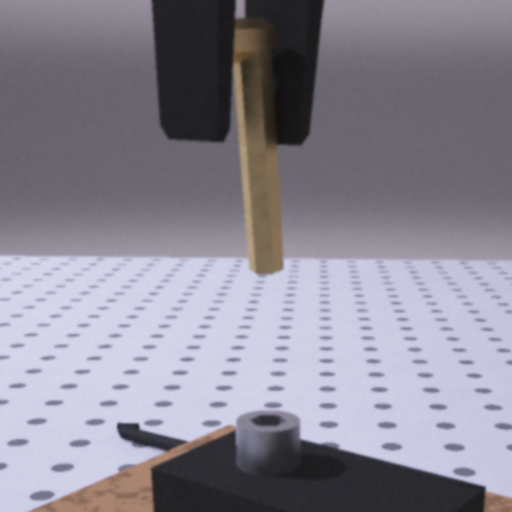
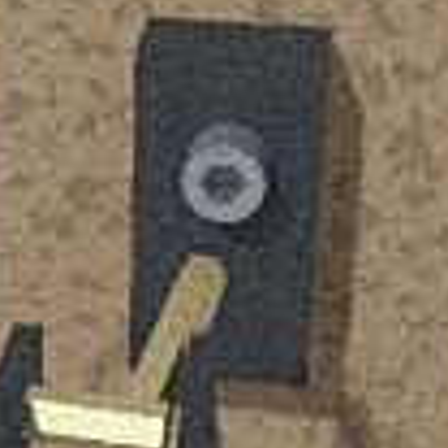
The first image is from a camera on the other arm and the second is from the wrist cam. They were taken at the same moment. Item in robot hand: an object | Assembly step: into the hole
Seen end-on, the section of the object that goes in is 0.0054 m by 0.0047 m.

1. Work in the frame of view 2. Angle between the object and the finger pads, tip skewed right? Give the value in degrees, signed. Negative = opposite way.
8

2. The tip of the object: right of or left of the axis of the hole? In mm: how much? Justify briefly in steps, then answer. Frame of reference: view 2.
Tip at (204,273), hole at (223,184)
Gap along the axis ≈ 24.1 mm
Pushed straight in, it lands at (223,184)
Its miss has a component of 0.1 px left
Scale that way ≈ 7.86 px/mm
Offset = 0.1 / 7.86 = 0.0 mm
=> 0.0 mm

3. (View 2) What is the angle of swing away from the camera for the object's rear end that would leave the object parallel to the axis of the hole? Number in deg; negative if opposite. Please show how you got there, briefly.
If it were straight, the object would be seen about 28° from end-on
It's seen about 30° from end-on
Its rear end leans 30 - 28 = 2° away from the camera, so its tip points toward the camera
=> -2

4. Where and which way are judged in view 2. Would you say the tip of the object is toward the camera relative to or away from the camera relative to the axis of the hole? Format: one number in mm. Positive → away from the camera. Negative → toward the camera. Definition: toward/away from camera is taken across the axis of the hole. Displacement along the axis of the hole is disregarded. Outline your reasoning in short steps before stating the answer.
View 2: tip at (204,273), hole at (223,184)
View 1: tip at (266,271), hole at (268,420)
Let g be the gap along the axis, d the offset away from view 2's camera, and s the offset to the right in view 2
s ≈ 0.0 mm
In view 2 it looks 10.3 mm out along the axis: 0.43 g + 0.91 d = 10.3
In view 1 it looks 22.7 mm out along the axis: 0.94 g - 0.24 d + 0.23 s = 22.7
Solving: g = 24.1 mm, d = -0.1 mm
=> -0.1

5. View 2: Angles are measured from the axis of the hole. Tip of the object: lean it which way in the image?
Left
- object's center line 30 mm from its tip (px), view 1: (251,55)
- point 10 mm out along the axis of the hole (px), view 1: (267,360)
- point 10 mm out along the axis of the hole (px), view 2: (216,219)
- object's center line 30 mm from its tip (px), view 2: (143,417)
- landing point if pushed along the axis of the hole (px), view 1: (268,420)

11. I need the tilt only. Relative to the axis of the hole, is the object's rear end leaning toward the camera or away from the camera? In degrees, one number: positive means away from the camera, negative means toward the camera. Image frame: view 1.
-5
